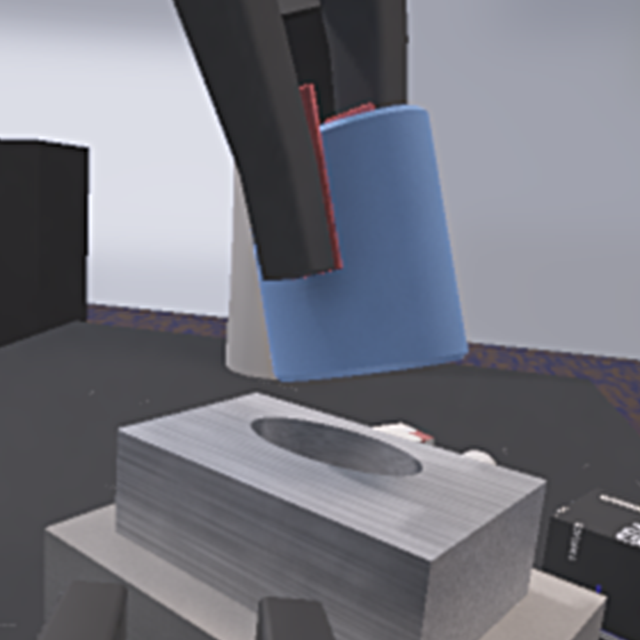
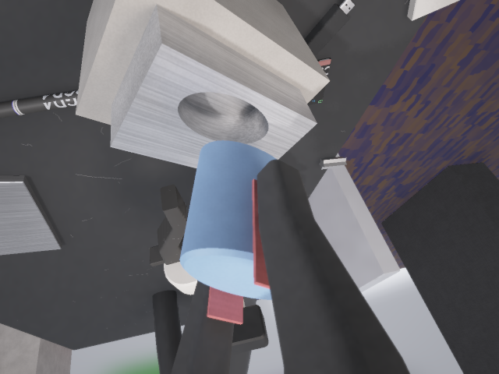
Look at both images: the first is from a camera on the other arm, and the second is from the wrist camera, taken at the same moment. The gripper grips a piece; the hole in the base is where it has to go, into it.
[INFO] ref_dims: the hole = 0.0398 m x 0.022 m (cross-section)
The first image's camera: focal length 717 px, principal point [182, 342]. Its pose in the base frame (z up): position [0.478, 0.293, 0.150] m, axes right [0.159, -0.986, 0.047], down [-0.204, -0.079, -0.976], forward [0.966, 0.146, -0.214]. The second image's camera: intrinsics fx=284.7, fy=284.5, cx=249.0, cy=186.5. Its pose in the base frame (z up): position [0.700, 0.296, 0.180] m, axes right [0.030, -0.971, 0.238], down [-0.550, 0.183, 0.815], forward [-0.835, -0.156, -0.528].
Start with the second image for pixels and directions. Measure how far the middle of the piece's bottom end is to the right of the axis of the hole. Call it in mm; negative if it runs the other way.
3
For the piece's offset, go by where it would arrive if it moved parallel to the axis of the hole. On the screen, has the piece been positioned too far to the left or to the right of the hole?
It has been positioned too far to the right.
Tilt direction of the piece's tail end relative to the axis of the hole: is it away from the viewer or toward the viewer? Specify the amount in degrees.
13.8 degrees toward
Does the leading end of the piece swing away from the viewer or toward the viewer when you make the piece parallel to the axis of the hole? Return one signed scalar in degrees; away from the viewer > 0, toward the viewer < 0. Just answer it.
-13.8
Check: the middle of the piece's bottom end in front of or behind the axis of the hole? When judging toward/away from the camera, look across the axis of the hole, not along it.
behind
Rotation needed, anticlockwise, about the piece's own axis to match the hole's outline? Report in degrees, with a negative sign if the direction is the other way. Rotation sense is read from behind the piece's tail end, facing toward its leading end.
-3.5
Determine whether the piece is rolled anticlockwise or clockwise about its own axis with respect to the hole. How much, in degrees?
3.5 degrees anticlockwise
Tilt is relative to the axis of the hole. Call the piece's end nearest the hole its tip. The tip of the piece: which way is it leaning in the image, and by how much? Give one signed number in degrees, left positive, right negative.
-11.3°
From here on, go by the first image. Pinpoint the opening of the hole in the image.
[330, 443]
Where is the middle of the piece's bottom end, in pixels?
[364, 370]
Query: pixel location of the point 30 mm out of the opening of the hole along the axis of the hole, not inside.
[344, 300]
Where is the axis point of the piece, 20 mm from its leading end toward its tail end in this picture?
[347, 266]
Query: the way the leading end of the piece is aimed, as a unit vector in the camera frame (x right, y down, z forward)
[0.16, 0.99, -0.02]
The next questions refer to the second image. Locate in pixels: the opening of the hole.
[227, 121]
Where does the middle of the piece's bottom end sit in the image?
[248, 168]
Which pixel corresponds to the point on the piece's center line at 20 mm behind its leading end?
[248, 209]
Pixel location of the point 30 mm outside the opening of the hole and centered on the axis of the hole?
[245, 184]
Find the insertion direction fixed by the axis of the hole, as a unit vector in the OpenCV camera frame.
[-0.24, -0.82, 0.53]
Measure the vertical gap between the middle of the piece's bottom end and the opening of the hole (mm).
18
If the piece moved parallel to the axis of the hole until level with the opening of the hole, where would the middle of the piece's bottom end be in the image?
[238, 134]
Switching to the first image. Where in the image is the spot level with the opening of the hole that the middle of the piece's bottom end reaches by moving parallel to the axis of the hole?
[355, 459]
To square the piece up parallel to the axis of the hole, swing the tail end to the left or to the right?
right
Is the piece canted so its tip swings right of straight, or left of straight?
Right
